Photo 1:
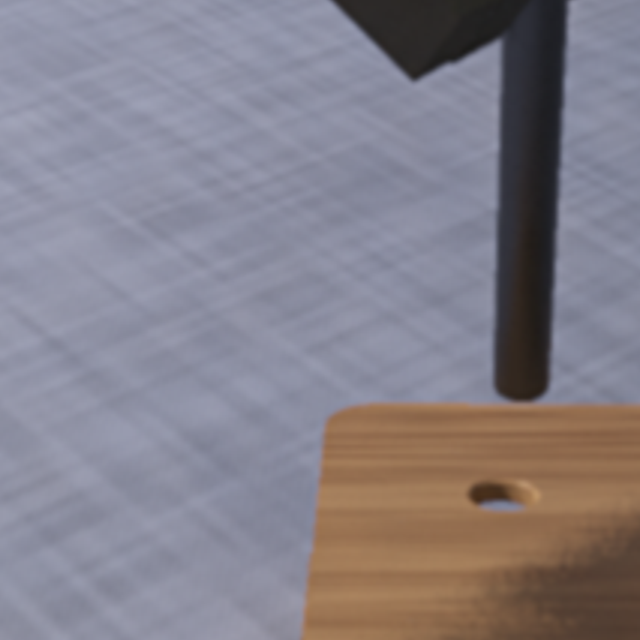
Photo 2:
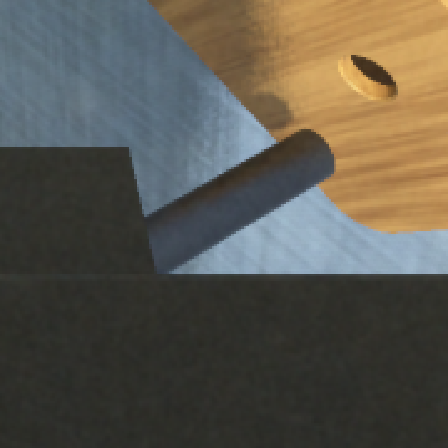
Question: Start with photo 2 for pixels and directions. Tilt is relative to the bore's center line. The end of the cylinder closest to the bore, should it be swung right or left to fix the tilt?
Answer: It should be swung left.
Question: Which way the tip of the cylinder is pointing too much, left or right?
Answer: It points too much to the right.
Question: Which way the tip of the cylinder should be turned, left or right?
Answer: It should be turned to the left.
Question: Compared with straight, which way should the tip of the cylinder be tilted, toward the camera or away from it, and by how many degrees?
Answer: Toward the camera, 11°
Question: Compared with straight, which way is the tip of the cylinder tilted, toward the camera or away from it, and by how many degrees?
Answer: Away from the camera, 11°
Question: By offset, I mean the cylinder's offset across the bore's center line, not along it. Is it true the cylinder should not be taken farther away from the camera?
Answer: Yes
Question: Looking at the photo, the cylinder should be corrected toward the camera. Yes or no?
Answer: Yes
